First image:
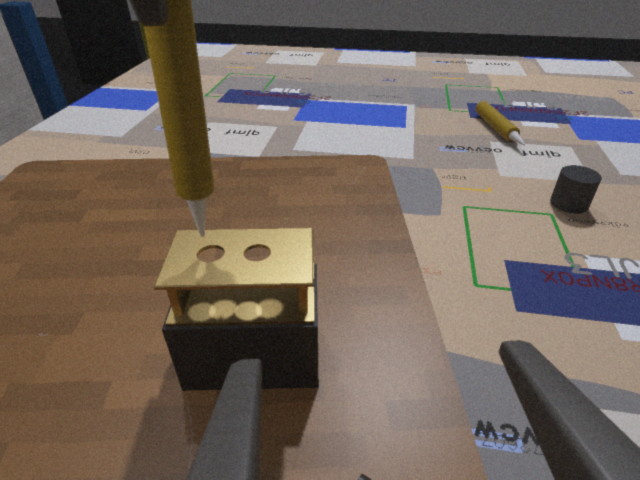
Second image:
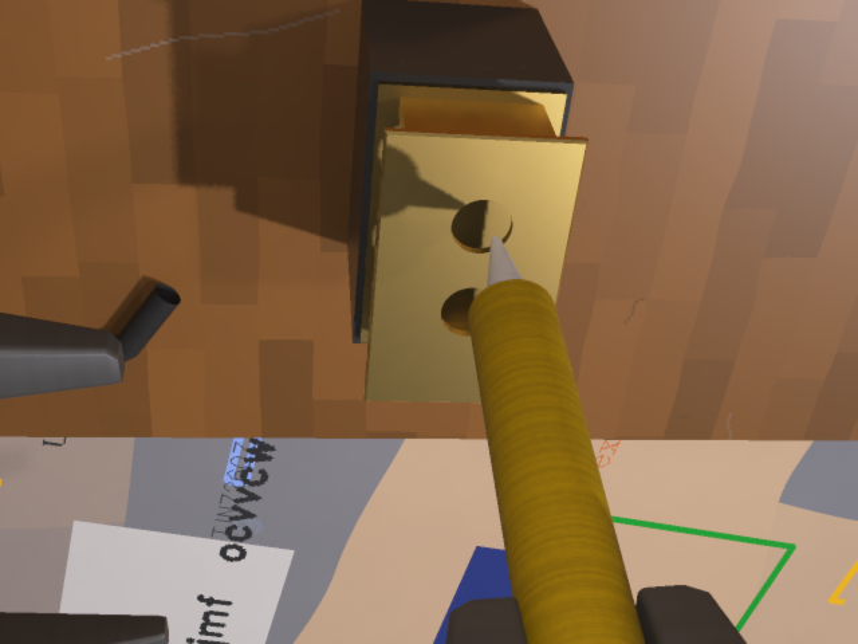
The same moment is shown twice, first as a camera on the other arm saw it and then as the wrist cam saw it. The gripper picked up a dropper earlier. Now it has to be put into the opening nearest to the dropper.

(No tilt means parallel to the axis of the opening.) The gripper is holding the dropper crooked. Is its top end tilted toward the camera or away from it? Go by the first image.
toward

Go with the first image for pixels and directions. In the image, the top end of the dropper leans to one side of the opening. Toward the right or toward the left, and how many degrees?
Toward the right, 2°

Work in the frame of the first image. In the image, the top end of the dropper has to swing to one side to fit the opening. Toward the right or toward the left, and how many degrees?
Toward the left, 2°

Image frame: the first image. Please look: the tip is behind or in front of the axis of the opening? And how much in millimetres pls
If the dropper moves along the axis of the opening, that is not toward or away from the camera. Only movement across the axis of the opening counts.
Behind, 1.4 mm

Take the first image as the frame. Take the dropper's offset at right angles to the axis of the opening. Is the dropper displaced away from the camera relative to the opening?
Yes

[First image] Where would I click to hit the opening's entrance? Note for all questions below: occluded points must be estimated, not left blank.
(210, 253)

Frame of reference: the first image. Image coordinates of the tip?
(202, 235)

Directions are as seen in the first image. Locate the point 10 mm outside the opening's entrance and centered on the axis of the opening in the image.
(206, 229)

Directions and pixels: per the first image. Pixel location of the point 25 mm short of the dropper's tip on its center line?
(192, 170)

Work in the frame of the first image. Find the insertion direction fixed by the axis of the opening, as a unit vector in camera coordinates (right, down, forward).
[0.00, 0.79, 0.61]

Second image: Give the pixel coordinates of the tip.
(495, 239)

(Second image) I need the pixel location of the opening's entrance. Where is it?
(482, 227)

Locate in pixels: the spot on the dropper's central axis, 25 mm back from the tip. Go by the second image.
(518, 347)

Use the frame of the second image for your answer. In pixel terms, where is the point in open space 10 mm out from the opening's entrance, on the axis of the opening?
(490, 261)

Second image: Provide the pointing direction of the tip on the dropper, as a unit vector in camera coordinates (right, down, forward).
[-0.07, -0.61, 0.79]

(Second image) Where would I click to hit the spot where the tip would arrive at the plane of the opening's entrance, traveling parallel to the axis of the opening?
(489, 216)

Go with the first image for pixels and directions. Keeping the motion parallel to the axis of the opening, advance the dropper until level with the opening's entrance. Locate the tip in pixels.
(205, 251)

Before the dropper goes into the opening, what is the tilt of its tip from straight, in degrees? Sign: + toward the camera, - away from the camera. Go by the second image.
+2°
